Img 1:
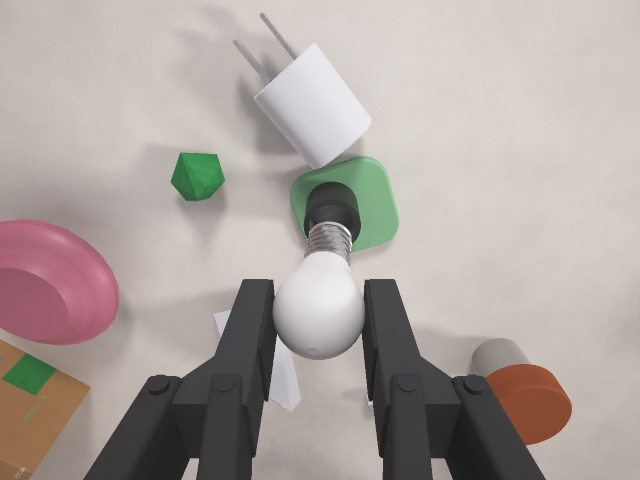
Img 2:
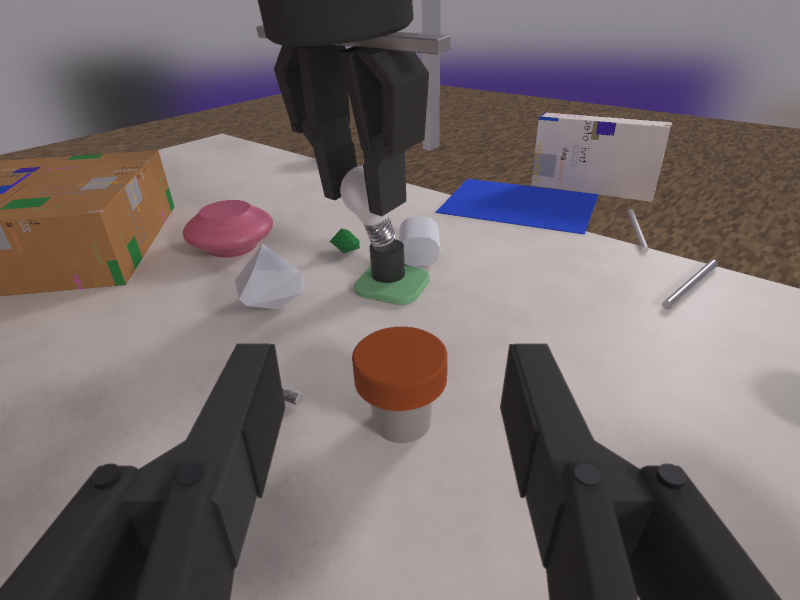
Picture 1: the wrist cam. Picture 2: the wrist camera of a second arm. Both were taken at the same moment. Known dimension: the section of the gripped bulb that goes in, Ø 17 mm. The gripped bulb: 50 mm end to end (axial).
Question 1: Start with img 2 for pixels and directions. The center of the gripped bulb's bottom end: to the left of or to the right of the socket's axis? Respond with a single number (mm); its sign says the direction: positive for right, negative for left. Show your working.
Leading end at [383, 239], socket at [386, 246]
Gap along the axis ≈ 5.5 mm
Pushed straight in, it lands at [383, 247]
Its miss has a component of 3.0 px left
Scale that way ≈ 1.56 px/mm
Offset = 3.0 / 1.56 = 1.9 mm
=> -1.9

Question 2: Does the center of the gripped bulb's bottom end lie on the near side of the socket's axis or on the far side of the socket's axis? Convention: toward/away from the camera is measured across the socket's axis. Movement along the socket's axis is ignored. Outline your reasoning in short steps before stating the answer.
Img 2: leading end at [383, 239], socket at [386, 246]
Img 1: leading end at [330, 237], socket at [332, 226]
Let g be the gap along the axis, d the offset away from img 2's camera, and s the offset to the right in img 2
s ≈ -2.0 mm
In img 2 it looks 4.4 mm out along the axis: 0.89 g + 0.45 d = 4.4
In img 1 it looks 4.2 mm out along the axis: 0.42 g - 0.67 d - 0.61 s = 4.2
Solving: g = 5.5 mm, d = -1.0 mm
=> near side

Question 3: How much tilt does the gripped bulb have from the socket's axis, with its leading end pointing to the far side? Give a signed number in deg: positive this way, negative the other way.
+7
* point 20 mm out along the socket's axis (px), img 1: [332, 250]
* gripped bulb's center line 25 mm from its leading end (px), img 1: [322, 286]
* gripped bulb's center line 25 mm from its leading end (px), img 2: [371, 206]
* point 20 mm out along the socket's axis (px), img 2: [385, 217]
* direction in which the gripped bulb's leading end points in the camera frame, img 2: [0.28, 0.73, 0.62]
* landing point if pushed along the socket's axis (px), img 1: [330, 231]

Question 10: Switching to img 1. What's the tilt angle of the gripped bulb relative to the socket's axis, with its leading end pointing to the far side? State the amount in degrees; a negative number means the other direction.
-15

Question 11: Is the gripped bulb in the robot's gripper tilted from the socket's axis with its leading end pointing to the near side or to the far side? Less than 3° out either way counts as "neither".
near side

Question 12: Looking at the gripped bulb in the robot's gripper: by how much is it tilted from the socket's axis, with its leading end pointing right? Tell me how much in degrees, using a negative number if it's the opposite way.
+6

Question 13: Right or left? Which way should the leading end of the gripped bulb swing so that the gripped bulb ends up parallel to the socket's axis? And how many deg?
6° left
